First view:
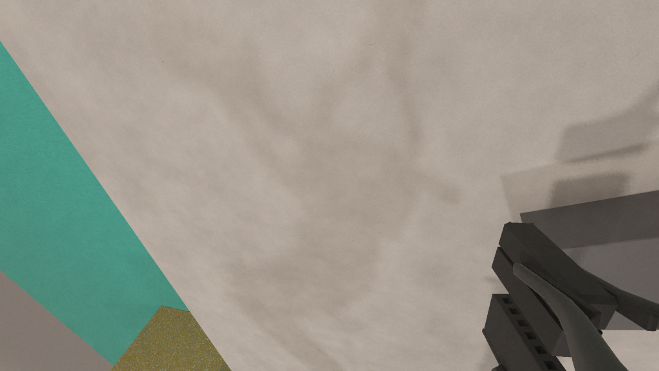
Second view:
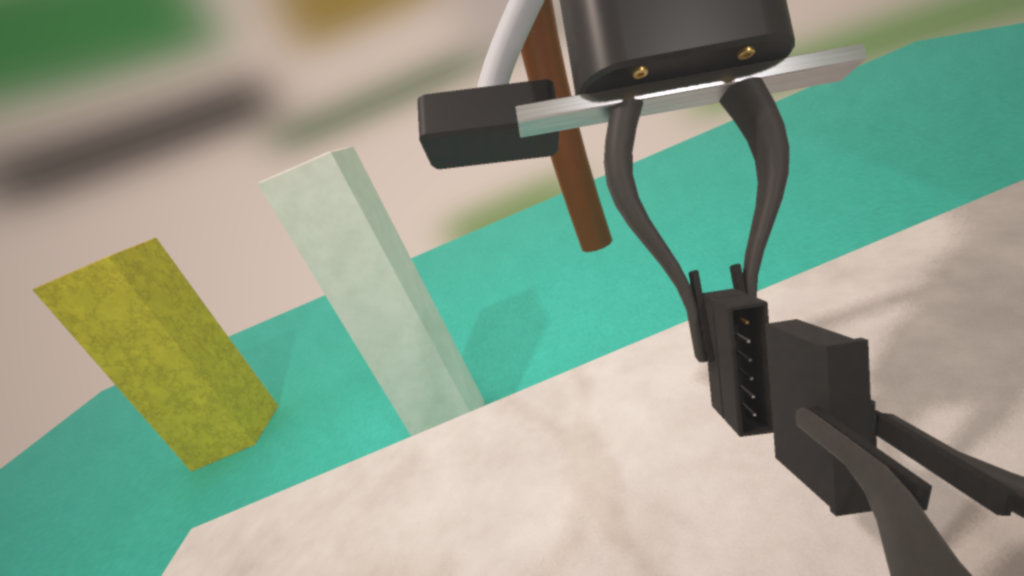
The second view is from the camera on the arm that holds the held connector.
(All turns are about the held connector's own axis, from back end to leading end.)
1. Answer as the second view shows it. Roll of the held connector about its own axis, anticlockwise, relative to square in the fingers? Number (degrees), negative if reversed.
11
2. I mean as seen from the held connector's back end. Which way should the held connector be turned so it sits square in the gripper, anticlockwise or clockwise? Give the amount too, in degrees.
Clockwise, 11°
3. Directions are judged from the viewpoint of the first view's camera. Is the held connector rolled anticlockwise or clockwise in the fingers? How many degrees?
Clockwise, 11°
